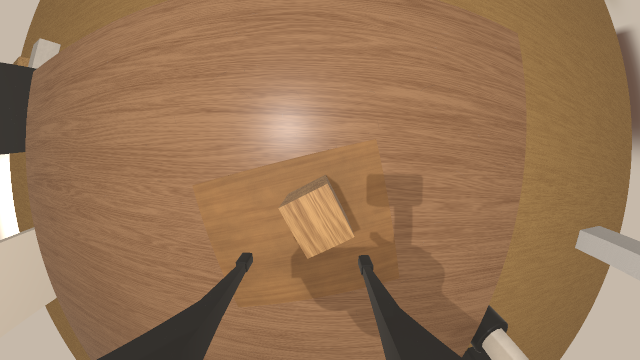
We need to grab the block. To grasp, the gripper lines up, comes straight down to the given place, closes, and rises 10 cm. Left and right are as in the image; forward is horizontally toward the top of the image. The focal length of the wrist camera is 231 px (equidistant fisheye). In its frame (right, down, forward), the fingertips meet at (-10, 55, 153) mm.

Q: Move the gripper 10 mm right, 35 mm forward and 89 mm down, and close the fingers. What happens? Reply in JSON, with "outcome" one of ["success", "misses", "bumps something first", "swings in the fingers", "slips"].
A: {"outcome": "slips"}
